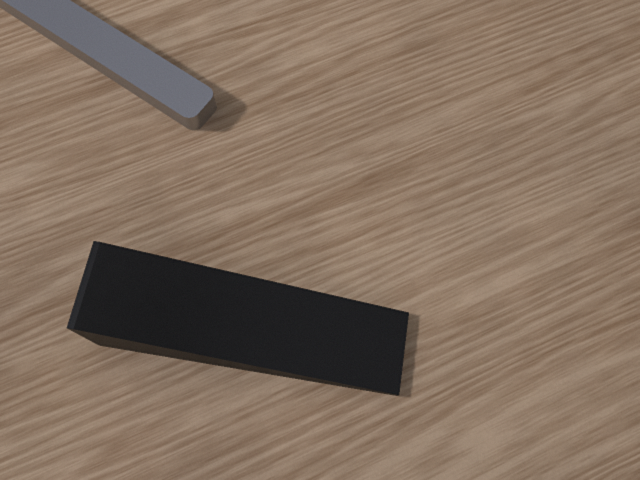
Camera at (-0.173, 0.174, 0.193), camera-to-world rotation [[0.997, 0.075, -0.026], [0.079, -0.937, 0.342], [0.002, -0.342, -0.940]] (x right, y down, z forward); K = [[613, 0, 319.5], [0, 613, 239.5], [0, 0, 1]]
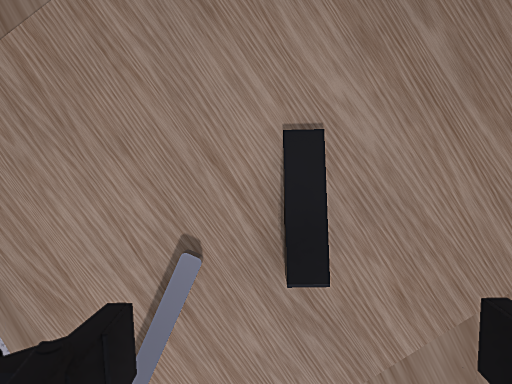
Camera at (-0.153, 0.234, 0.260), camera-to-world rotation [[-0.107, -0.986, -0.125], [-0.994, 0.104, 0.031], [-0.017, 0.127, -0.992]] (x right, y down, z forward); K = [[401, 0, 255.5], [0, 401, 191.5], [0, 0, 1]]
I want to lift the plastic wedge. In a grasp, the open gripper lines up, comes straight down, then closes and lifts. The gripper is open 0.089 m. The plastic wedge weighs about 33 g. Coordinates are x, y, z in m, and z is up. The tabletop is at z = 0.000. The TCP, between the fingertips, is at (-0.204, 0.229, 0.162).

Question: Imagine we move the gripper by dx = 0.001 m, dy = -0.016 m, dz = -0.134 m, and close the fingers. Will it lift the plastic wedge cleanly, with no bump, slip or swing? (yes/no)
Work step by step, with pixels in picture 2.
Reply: Open fingertips: (233, 224) and (384, 221)
Their height above the table: 0.027 m
Way in: clear.
Between the pads: nothing. They close 0.008 m short of it.
Answer: no
